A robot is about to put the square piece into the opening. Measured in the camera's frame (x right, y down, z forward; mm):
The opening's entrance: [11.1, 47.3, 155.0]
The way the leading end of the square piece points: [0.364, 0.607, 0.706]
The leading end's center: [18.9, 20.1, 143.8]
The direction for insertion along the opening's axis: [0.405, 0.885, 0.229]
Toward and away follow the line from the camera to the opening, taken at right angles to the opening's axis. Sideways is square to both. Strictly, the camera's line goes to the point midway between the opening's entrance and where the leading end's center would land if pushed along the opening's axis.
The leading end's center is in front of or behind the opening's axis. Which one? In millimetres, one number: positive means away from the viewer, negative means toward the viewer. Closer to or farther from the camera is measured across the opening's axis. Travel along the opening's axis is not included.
-6
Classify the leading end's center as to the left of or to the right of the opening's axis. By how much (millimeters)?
right, 18 mm
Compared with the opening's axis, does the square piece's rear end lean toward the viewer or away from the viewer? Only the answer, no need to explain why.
toward
